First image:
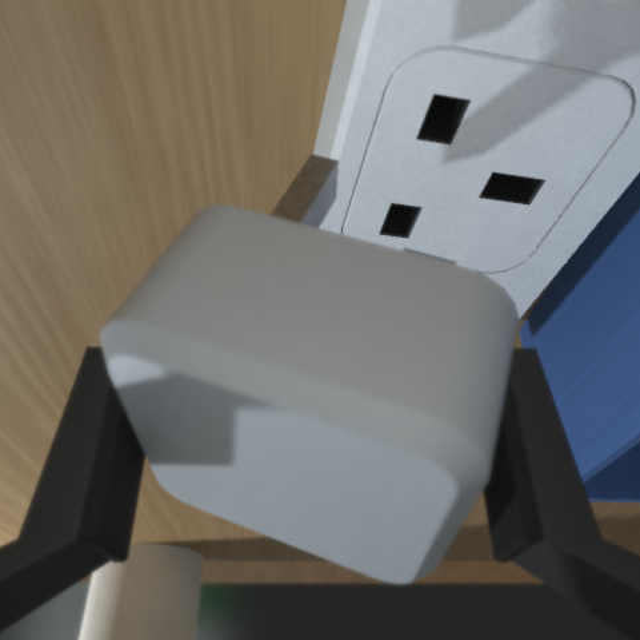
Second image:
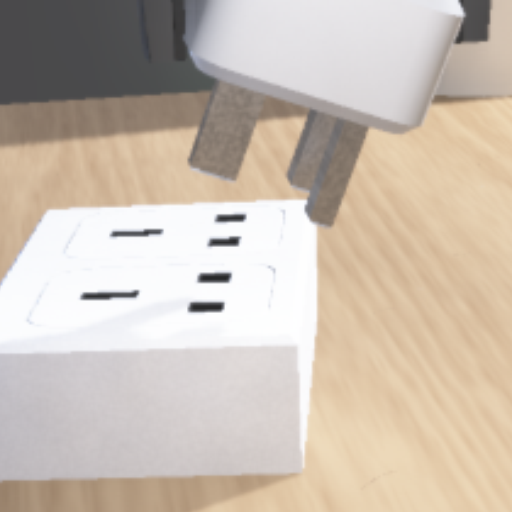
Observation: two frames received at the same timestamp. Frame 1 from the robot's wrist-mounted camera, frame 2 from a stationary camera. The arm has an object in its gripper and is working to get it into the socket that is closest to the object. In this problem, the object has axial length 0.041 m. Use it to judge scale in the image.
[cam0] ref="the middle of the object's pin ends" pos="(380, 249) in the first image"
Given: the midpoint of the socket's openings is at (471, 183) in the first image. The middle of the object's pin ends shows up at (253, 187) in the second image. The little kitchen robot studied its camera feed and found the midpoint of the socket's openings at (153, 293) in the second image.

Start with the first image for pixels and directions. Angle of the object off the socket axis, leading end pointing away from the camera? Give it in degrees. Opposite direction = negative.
+11

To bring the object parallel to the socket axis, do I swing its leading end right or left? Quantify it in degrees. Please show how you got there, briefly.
Leading end at (380, 249)
30 mm back along its center line: (310, 406)
If it were straight, that would be at (398, 431)
The difference has a component of 77.9 px left
At about 8.08 px/mm, that's 77.9 / 8.08 = 9.6 mm
Its tail end leans asin(9.6 / 30) = 19° that way, so its leading end points right
Answer: left, 19°

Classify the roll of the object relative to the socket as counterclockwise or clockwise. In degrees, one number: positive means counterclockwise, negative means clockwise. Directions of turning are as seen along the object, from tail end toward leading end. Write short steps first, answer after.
Across its leading end, its midline runs from (310, 230) to (454, 269)
Matched to the socket, that would run from (312, 220) to (450, 278)
So it's rolled about 10° counterclockwise
Answer: +10

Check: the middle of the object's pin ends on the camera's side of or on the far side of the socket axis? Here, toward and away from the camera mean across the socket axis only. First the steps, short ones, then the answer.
The first image: leading end at (380, 249), socket at (471, 183)
The second image: leading end at (253, 187), socket at (153, 293)
Let g be the gap along the axis, d the offset away from the first image's camera, and s the offset to the right in the first image
s ≈ -16.0 mm
In the first image it looks 5.7 mm out along the axis: 0.69 g + 0.72 d + 0.08 s = 5.7
In the second image it looks 16.6 mm out along the axis: 0.98 g + 0.2 d - 0.08 s = 16.6
Solving: g = 17.0 mm, d = -6.6 mm
Answer: camera's side

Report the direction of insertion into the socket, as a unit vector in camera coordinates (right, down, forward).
[-0.01, -0.81, 0.58]

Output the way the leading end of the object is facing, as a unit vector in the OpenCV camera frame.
[0.35, -0.71, 0.61]

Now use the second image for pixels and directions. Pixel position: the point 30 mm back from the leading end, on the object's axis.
(316, 12)

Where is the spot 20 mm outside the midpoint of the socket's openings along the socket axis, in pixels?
(147, 174)

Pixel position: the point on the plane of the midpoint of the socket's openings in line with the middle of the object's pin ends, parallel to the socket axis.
(257, 288)

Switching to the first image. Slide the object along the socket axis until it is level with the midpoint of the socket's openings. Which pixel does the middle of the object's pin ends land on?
(373, 175)
